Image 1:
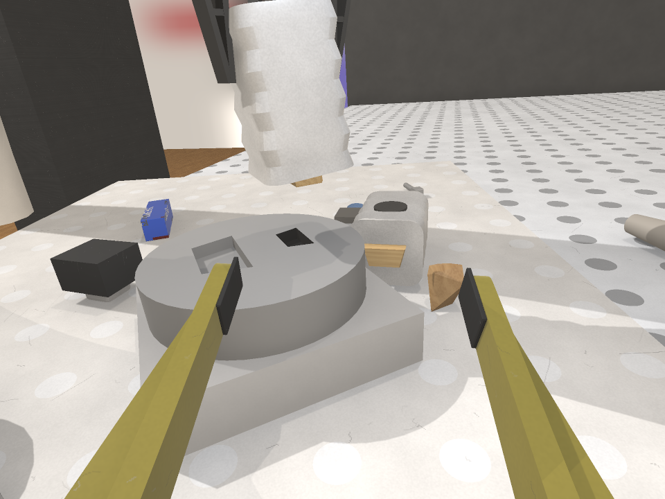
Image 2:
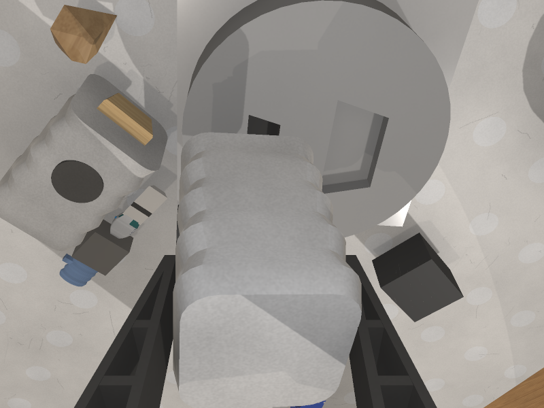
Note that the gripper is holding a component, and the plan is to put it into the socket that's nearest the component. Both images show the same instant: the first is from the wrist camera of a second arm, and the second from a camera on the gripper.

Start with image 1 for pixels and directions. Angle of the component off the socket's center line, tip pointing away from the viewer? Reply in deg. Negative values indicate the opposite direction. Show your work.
If it were straight, the component would be seen about 76° from end-on
It's seen about 75° from end-on
Its tail end leans 76 - 75 = 1° toward the viewer, so its tip points away from the viewer
Answer: 1
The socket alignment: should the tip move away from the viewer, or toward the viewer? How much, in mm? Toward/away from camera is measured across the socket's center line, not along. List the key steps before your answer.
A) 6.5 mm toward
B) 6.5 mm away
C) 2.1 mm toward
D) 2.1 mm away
Image 1: tip at (301, 180), socket at (293, 237)
Image 2: tip at (243, 182), socket at (261, 145)
Let g be the gap along the axis, d the offset away from image 1's camera, and s the offset to the right in image 1
s ≈ 6.6 mm
In image 1 it looks 25.5 mm out along the axis: 0.93 g + 0.37 d - 0.01 s = 25.5
In image 2 it looks 11.7 mm out along the axis: 0.48 g + 0.78 d - 0.41 s = 11.7
Solving: g = 26.7 mm, d = 2.1 mm
Answer: C
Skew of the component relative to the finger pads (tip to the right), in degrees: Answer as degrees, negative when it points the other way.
7
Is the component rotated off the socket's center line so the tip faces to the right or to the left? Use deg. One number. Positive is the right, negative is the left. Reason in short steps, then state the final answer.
Tip at (301, 180)
50 mm back along its center line: (280, 60)
If it were straight, that would be at (289, 59)
The difference has a component of 8.6 px to the left
At about 2.48 px/mm, that's 8.6 / 2.48 = 3.5 mm
Its tail end leans asin(3.5 / 50) = 4° that way, so its tip points to the right
Answer: 4
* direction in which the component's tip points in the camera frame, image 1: [0.13, 0.89, 0.43]
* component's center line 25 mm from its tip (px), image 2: (250, 230)
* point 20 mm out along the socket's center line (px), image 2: (263, 173)
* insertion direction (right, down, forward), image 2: [-0.05, -0.58, 0.81]
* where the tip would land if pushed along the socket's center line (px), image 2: (243, 143)
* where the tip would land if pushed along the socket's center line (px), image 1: (306, 234)
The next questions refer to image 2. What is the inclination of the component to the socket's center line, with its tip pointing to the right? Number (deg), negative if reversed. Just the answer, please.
-4
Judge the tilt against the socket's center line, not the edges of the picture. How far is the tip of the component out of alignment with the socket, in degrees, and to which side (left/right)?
4 degrees, left
